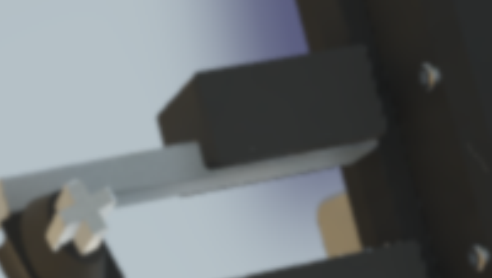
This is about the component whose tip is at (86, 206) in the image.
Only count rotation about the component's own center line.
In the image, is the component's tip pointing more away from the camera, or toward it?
toward
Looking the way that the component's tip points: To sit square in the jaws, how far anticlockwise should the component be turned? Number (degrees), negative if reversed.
15
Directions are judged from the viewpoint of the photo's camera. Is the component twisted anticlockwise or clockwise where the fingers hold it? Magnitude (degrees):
anticlockwise, 15°
